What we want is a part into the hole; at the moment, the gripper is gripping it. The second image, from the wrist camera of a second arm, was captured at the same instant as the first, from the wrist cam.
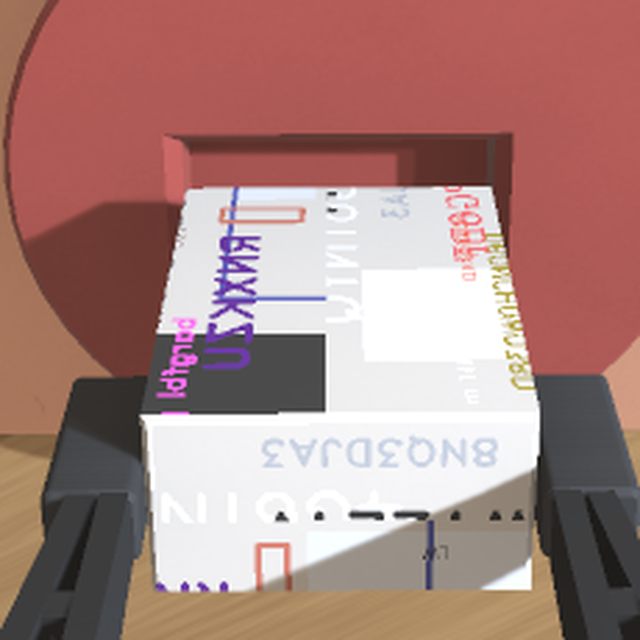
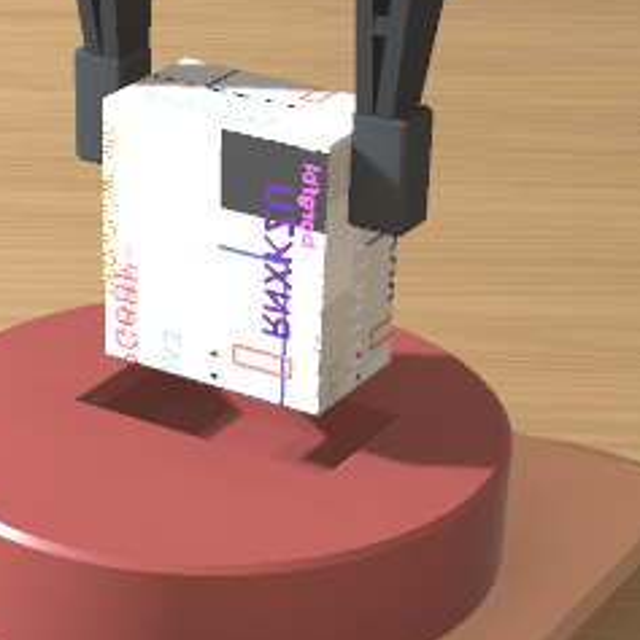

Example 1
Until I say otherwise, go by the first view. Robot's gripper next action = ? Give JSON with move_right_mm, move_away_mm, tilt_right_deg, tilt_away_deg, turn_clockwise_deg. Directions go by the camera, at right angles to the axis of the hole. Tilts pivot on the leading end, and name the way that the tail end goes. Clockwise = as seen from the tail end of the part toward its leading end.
{"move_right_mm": 0.0, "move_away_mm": 0.5, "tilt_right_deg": 0, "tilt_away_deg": 0, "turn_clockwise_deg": 0}
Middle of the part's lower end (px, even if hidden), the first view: (339,259)
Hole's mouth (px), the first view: (338,231)
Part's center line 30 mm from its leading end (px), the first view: (340,436)
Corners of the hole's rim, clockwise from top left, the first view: (179,149), (497,147), (490,309), (188,311)
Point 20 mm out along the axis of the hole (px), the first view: (339,332)
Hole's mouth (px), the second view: (247,401)
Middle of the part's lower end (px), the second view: (247,361)
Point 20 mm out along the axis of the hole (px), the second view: (250,276)
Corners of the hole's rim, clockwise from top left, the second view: (93,398), (181,341), (402,404), (321,467)
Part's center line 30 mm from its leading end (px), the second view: (251,165)
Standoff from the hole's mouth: 6.7 mm
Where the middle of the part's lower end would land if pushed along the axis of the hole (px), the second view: (246,402)
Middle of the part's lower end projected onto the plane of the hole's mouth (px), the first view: (339,228)
